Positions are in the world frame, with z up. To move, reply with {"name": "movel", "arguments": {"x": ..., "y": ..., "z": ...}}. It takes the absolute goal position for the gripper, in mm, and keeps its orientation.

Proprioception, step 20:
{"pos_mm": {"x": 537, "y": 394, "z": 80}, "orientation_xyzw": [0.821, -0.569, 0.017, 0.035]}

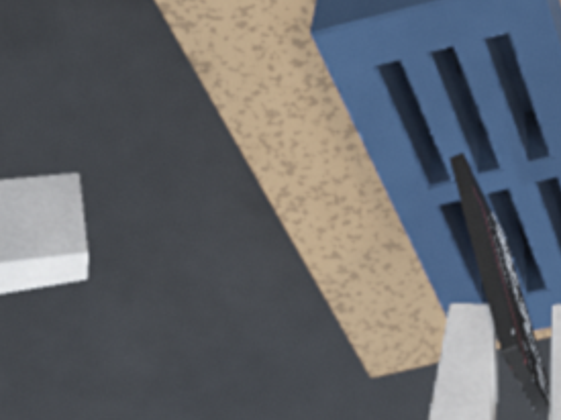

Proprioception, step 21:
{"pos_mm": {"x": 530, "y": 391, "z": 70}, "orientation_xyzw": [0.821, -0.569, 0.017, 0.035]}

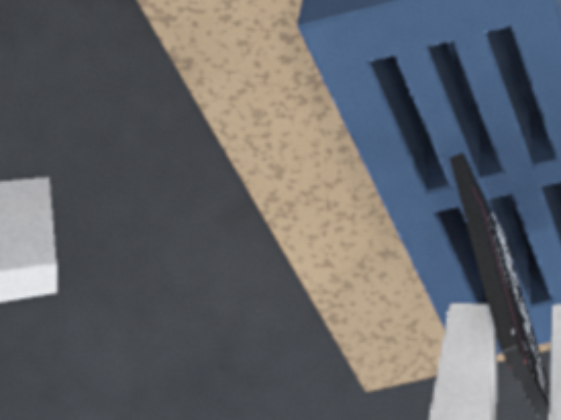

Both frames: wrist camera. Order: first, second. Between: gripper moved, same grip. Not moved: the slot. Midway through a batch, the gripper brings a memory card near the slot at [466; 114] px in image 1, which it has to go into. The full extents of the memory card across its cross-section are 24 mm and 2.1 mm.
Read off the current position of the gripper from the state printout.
{"x": 530, "y": 391, "z": 70}
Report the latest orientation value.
[0.821, -0.569, 0.017, 0.035]
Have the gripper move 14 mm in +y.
{"name": "movel", "arguments": {"x": 530, "y": 405, "z": 70}}
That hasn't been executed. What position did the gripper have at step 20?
{"x": 537, "y": 394, "z": 80}
